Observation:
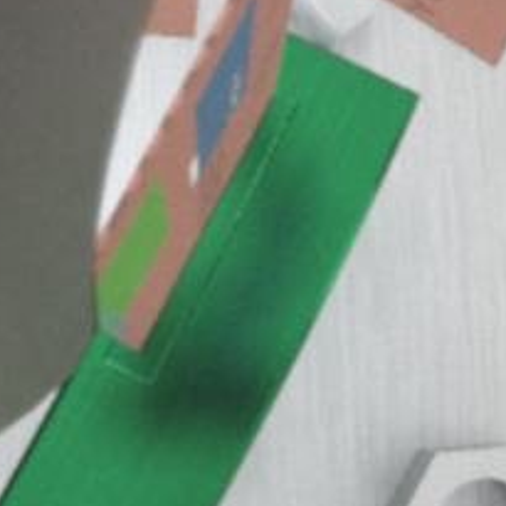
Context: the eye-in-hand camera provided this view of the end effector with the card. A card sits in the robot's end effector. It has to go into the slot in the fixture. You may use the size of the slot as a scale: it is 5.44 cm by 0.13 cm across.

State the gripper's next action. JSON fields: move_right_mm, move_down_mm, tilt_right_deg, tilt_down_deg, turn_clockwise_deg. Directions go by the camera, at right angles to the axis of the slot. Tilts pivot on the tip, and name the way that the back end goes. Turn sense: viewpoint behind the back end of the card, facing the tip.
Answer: {"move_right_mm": 0.0, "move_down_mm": -0.1, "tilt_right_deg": 0, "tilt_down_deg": 0, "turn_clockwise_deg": 0}
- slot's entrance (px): [206, 220]
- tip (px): [206, 218]
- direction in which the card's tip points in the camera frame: [0.09, 0.28, 0.96]
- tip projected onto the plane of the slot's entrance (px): [206, 220]
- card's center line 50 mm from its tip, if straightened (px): [208, 146]
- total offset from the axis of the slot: 0.1 mm
